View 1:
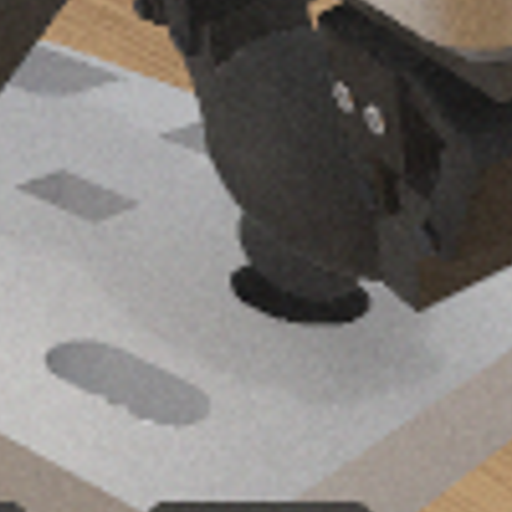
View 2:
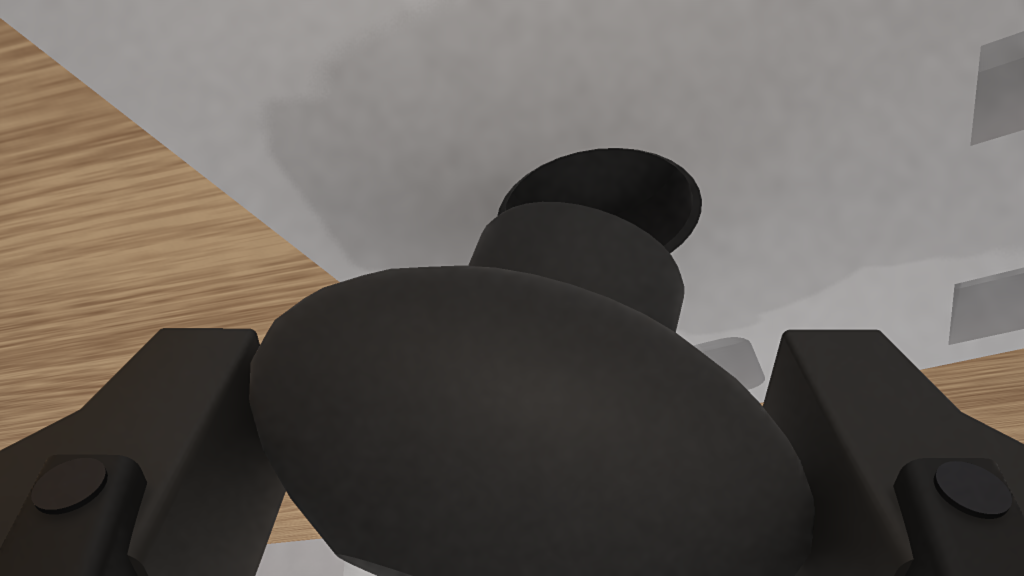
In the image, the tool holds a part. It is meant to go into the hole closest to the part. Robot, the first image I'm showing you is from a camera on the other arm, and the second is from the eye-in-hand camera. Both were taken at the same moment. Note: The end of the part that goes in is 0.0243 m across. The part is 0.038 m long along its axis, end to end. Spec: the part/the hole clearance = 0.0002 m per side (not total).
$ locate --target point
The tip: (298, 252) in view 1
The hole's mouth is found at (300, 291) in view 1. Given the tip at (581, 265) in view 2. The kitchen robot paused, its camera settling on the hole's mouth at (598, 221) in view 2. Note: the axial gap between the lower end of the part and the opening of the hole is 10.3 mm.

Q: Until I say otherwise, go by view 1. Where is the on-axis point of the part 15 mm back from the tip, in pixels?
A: (333, 191)
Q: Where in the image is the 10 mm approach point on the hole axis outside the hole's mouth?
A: (309, 243)
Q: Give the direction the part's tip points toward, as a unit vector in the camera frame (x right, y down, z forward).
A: [-0.31, 0.63, 0.71]
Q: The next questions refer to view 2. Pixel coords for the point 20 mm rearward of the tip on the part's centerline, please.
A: (530, 423)
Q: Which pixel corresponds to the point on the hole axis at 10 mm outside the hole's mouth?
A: (606, 284)
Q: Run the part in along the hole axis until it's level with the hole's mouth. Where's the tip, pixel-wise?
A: (573, 198)
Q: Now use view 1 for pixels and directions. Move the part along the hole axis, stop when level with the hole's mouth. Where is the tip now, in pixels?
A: (288, 302)
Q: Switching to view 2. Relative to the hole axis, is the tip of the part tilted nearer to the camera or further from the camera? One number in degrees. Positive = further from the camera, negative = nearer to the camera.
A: -1
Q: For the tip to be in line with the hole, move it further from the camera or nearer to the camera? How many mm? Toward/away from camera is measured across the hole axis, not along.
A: 5.3 mm further
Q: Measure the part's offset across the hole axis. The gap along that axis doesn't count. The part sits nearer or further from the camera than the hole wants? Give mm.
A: Nearer, 5.3 mm.
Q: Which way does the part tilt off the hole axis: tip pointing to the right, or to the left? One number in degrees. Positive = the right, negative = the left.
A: 21
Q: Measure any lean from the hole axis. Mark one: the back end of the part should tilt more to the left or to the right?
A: right
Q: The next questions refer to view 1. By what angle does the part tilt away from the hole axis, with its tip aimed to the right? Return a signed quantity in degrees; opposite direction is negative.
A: -15
